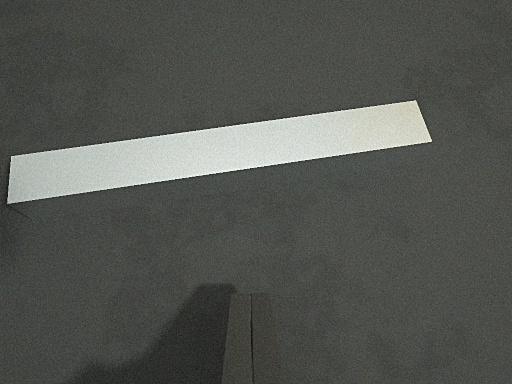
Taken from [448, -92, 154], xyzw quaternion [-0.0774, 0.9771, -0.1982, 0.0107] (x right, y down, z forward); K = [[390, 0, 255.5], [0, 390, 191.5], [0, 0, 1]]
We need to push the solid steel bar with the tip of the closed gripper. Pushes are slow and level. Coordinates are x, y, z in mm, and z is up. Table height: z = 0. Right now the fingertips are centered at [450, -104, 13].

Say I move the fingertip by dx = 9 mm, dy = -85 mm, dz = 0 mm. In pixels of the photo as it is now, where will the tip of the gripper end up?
[262, 110]

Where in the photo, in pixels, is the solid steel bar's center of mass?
[226, 160]

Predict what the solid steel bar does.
It slides, and turns counterclockwise by about 20° (seen from above).

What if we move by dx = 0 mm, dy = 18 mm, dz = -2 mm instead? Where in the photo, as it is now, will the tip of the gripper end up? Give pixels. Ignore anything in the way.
[242, 374]

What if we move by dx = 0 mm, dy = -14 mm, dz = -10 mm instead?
[256, 283]

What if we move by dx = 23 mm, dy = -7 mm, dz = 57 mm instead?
[153, 244]

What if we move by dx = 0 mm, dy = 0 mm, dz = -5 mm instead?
[250, 319]
